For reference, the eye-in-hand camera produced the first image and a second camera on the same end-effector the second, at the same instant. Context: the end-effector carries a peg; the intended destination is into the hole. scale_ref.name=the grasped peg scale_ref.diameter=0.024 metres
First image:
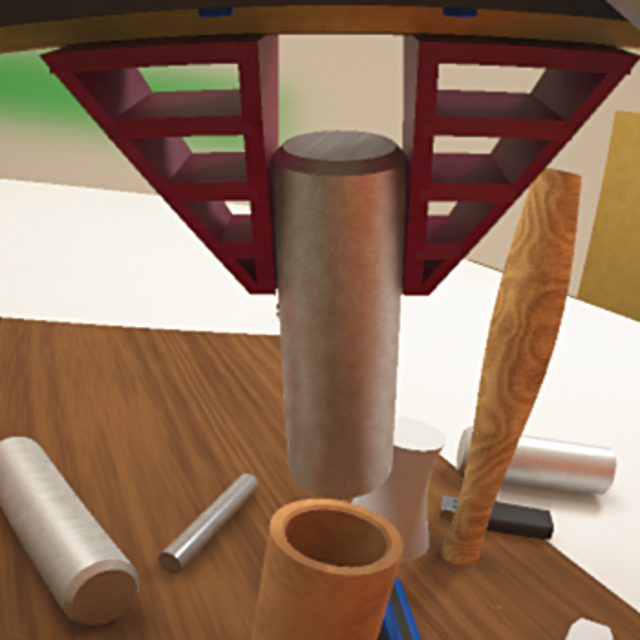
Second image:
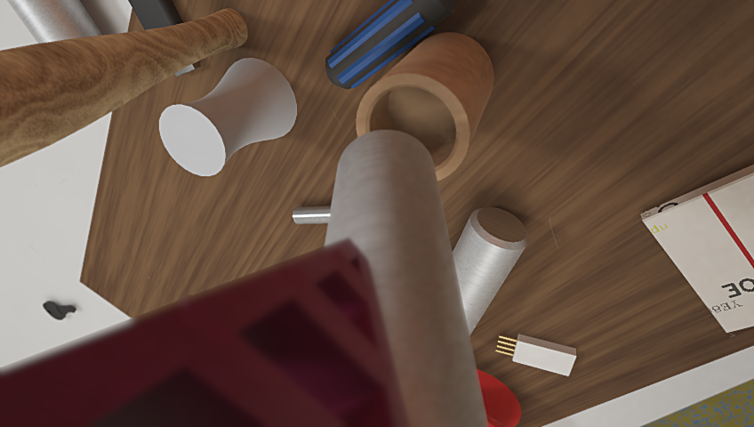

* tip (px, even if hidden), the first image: (340, 467)
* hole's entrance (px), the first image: (337, 534)
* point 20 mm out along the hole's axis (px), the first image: (352, 462)
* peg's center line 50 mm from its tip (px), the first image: (339, 277)
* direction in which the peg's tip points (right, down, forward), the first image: [0.00, 0.91, 0.42]
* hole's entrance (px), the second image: (410, 132)
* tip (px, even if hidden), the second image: (385, 170)
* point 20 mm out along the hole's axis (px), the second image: (387, 165)
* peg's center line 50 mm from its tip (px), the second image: (388, 327)
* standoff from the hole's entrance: 1.7 cm
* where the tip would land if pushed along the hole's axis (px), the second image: (404, 143)
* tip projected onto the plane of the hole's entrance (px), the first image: (328, 525)

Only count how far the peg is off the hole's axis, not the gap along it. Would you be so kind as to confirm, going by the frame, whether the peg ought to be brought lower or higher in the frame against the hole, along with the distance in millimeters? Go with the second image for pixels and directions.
Higher, 4 mm

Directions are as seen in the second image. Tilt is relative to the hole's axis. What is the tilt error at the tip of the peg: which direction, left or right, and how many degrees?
Left, 19°

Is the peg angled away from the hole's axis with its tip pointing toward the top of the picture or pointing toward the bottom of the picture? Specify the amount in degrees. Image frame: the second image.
up, 1°

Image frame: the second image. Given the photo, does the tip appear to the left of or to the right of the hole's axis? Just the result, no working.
left
